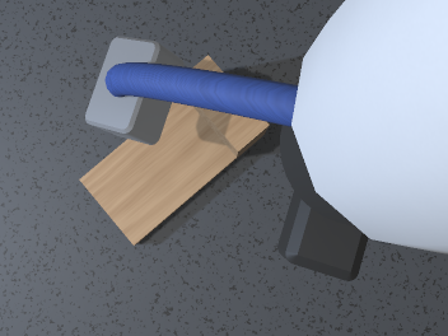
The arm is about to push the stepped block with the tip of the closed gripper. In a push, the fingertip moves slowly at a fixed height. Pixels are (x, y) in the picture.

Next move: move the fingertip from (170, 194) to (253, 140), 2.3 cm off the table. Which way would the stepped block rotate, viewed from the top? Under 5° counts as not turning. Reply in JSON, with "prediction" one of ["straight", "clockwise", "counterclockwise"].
{"prediction": "counterclockwise"}
